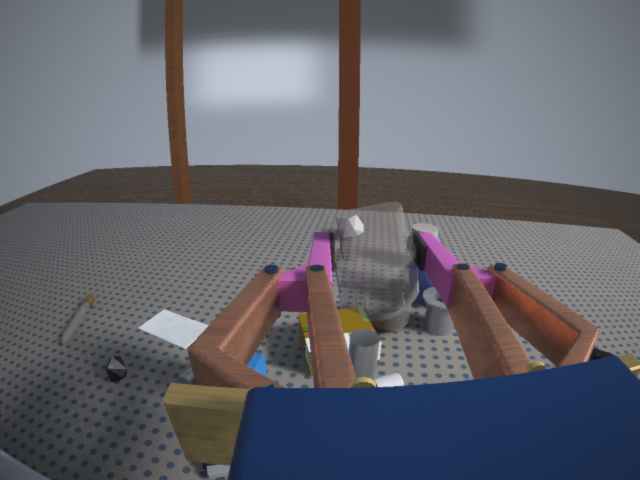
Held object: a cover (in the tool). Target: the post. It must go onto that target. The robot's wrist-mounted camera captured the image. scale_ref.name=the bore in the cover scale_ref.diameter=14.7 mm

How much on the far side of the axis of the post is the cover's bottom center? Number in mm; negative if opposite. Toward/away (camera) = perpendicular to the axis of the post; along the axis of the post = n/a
8.2

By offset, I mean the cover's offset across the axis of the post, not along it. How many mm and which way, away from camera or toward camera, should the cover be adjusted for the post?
8.2 mm toward the camera.

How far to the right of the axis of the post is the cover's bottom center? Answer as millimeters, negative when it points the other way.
6.3

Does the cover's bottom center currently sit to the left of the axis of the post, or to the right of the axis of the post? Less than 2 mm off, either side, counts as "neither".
right

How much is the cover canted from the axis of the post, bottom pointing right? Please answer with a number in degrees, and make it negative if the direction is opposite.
10
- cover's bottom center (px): [380, 307]
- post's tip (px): [364, 337]
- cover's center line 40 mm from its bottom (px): [371, 227]
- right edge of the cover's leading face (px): [404, 305]
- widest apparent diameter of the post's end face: 30 px
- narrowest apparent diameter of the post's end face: 18 px
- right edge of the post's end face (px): [379, 338]
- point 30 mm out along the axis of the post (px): [368, 281]
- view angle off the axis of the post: 53°
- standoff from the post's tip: 12.3 mm
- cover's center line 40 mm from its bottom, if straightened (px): [387, 226]
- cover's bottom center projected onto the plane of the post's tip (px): [378, 328]
